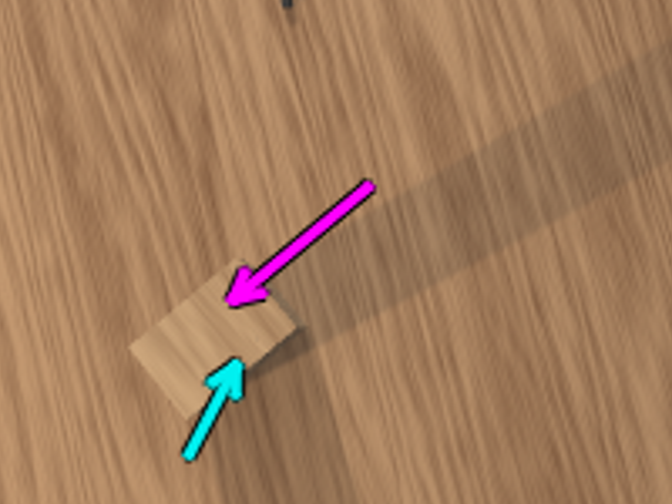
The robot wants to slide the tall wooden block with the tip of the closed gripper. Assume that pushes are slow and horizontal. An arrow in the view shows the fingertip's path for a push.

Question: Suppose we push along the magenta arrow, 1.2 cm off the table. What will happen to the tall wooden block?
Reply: It slides, and turns counterclockwise by about 25° (seen from above).
